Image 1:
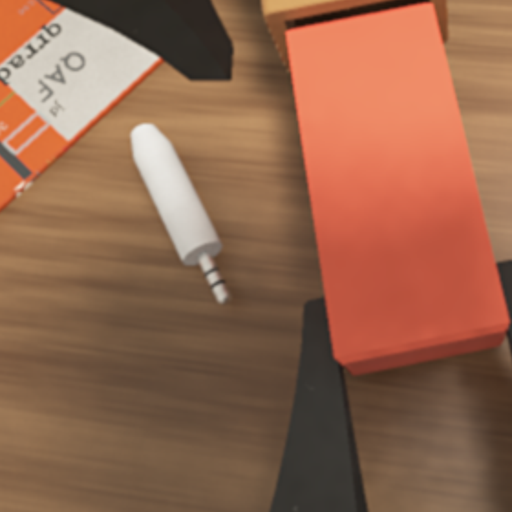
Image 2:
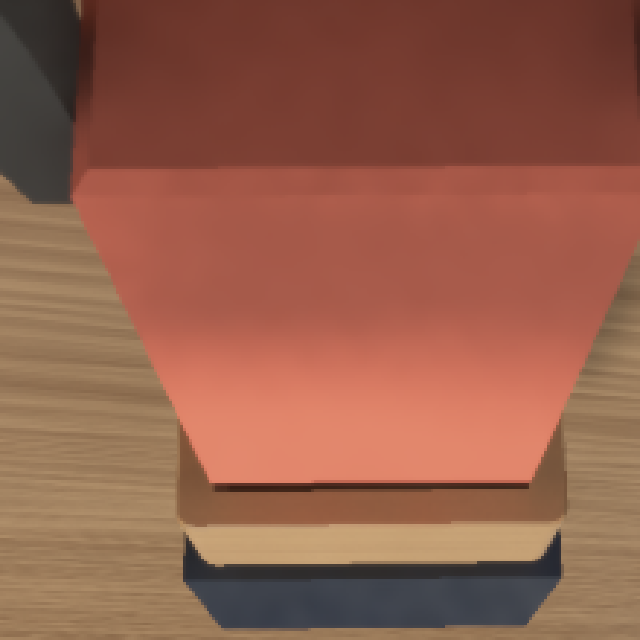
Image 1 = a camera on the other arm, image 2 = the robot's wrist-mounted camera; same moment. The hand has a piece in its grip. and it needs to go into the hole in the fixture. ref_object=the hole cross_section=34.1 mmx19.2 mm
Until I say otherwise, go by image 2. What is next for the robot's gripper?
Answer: It's lined up and straight, so guide it straight in.
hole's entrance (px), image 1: (362, 29)
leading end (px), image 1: (363, 36)
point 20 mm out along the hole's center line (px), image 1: (376, 101)
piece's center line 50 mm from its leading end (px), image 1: (401, 230)
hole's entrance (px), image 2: (370, 404)
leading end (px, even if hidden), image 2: (370, 399)
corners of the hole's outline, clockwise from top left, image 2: (216, 323), (522, 319), (529, 488), (213, 492)
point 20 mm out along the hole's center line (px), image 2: (369, 348)
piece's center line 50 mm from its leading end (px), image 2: (367, 217)
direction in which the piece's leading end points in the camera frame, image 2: [0.02, 0.27, 0.96]
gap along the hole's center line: 1.9 mm
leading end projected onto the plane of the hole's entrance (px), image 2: (370, 403)
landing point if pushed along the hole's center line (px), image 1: (362, 30)
